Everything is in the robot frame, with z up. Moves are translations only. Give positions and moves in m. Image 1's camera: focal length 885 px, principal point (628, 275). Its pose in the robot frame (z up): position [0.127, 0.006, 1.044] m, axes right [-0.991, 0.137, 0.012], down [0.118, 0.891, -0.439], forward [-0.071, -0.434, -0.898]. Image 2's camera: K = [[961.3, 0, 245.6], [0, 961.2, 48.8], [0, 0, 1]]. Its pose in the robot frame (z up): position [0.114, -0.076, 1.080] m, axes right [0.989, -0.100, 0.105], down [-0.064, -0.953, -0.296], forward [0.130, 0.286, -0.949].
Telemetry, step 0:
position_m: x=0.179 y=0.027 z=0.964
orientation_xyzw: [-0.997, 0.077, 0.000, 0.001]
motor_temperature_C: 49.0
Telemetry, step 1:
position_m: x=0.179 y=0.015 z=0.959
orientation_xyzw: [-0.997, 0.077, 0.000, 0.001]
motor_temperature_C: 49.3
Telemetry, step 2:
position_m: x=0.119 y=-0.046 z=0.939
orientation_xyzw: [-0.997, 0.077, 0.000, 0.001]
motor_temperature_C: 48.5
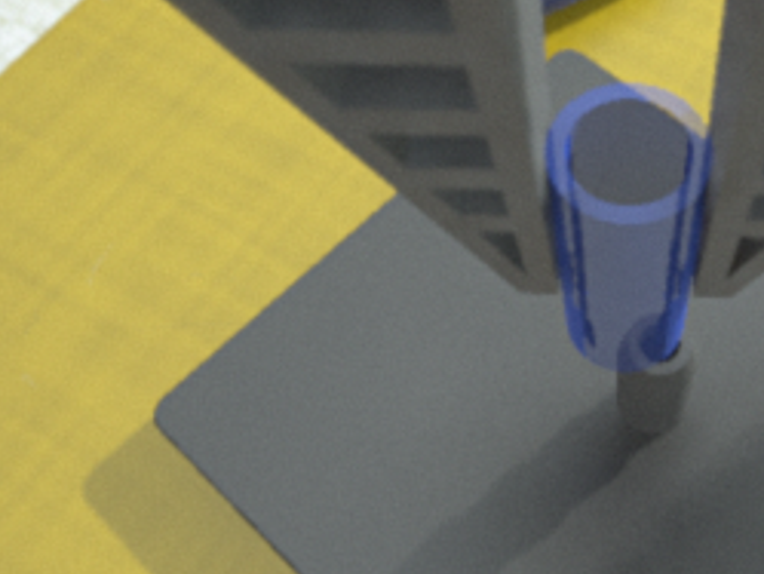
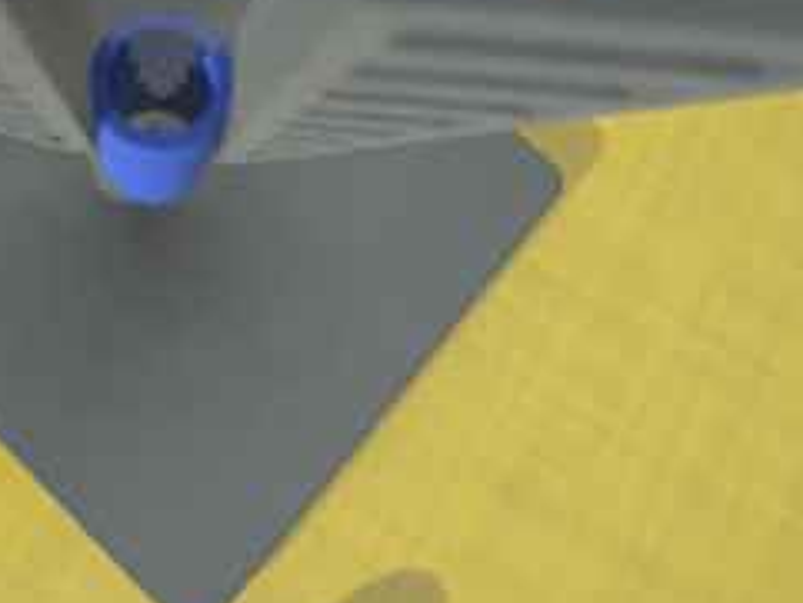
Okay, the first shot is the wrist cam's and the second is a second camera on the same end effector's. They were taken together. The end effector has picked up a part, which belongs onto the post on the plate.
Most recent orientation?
[-0.997, 0.077, 0.000, 0.001]

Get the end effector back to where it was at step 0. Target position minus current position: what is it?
x=0.060 y=0.073 z=0.025

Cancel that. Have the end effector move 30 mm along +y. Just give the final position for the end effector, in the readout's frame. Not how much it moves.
x=0.119 y=-0.016 z=0.939

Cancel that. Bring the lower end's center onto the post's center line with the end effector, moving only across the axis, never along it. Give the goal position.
x=0.114 y=-0.043 z=0.939
